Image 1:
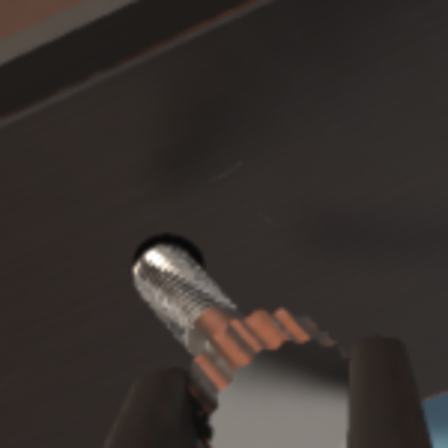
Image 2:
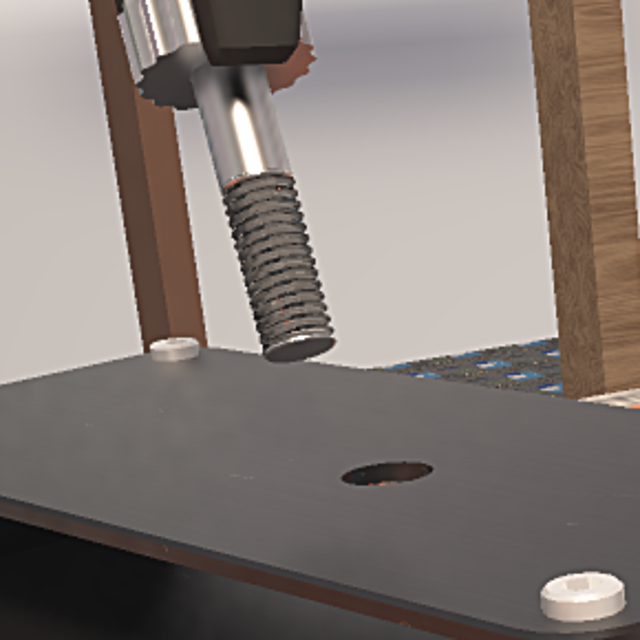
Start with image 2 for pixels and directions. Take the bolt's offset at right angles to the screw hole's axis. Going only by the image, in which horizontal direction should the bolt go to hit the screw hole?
Rightward
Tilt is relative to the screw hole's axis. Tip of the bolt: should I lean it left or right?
Left.
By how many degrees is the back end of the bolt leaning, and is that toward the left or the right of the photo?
7°, toward the left.
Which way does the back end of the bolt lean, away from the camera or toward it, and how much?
Away from the camera, 26 degrees.
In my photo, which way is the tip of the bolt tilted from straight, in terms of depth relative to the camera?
Toward the camera
